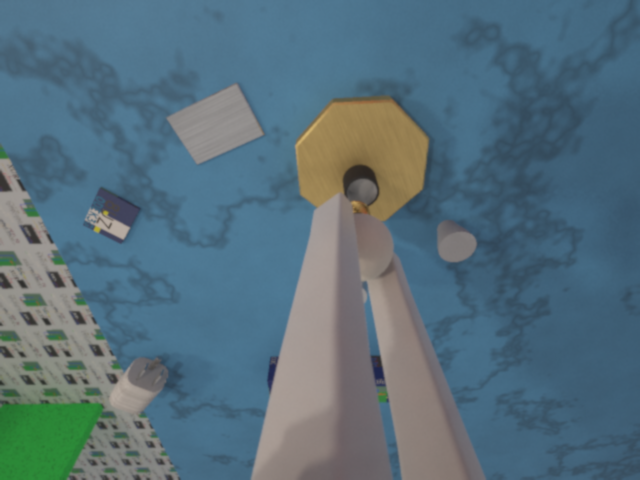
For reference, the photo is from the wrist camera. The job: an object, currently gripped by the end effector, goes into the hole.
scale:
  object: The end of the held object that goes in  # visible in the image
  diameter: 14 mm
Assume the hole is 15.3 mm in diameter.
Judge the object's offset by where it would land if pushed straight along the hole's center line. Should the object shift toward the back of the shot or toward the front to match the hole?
Toward the front
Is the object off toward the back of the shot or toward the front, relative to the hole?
Toward the back
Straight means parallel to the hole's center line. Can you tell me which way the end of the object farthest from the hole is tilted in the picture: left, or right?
Left
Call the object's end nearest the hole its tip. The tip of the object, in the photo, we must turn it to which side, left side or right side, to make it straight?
left
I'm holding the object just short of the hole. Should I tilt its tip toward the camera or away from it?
Toward the camera.
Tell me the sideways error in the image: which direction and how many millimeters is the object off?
Left, 4.7 mm
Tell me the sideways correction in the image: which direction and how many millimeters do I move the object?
Right, 4.7 mm
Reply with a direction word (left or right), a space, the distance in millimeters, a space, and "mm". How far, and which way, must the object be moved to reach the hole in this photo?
right 4.7 mm
